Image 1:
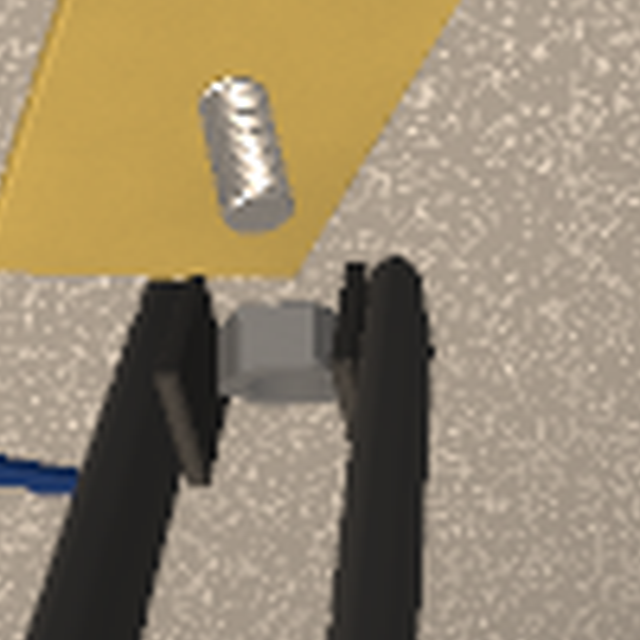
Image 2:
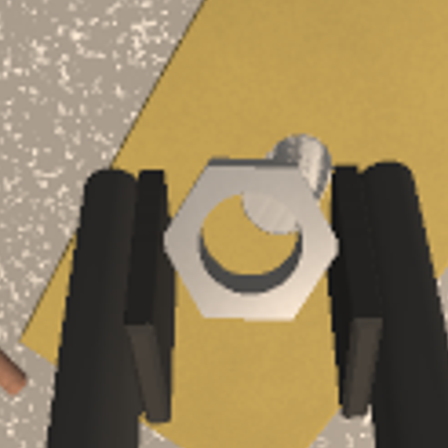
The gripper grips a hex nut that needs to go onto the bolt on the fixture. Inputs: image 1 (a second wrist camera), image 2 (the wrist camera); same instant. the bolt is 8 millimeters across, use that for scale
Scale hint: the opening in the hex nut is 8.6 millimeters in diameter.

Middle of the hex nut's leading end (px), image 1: [286, 322]
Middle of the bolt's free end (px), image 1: [259, 215]
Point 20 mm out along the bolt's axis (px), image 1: [300, 381]
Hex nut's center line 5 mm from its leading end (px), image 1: [287, 369]
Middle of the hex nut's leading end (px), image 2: [250, 229]
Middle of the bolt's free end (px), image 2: [276, 200]
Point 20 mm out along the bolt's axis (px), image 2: [231, 266]
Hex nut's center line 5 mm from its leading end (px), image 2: [250, 240]
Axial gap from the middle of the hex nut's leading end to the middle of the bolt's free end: 12.8 mm
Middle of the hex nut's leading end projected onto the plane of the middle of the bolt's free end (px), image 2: [276, 192]
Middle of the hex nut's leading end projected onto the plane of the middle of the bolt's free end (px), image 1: [261, 219]

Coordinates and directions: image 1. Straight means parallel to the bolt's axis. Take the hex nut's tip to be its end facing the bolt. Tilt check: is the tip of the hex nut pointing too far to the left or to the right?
right

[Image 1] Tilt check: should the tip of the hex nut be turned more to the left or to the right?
left

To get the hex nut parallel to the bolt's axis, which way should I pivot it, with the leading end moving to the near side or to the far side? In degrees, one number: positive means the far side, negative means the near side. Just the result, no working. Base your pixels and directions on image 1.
8.9

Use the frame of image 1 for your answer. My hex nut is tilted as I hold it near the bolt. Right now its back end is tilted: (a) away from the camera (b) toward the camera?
a

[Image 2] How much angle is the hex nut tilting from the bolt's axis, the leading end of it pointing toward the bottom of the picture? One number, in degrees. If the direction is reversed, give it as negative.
7.5

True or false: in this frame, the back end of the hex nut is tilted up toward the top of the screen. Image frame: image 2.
True
